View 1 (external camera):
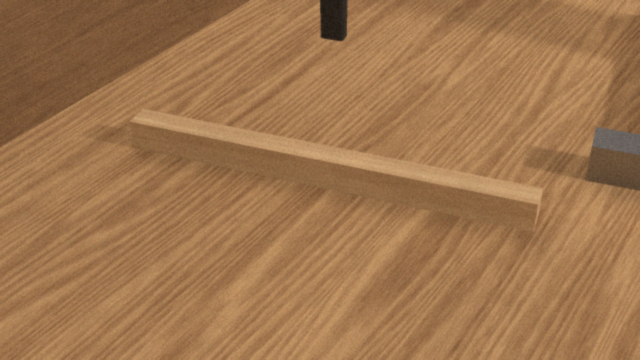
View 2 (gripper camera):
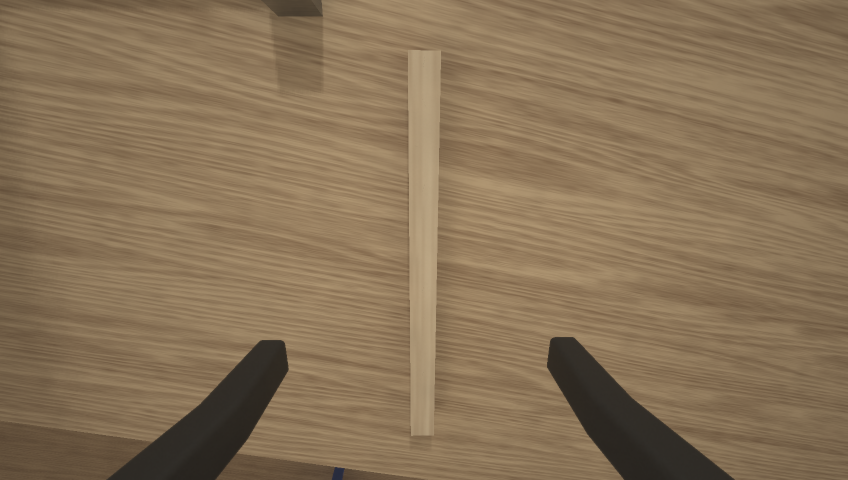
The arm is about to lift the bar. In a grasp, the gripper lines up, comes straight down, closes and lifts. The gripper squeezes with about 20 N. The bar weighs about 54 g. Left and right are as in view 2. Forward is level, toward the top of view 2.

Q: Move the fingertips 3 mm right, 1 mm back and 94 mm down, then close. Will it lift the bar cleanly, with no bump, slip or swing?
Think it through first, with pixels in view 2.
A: Open fingertips: (354, 259) and (490, 258)
Their height above the table: 25 mm
Way in: clear.
Between the pads: nothing. They close 6 mm short of it.
Answer: No.
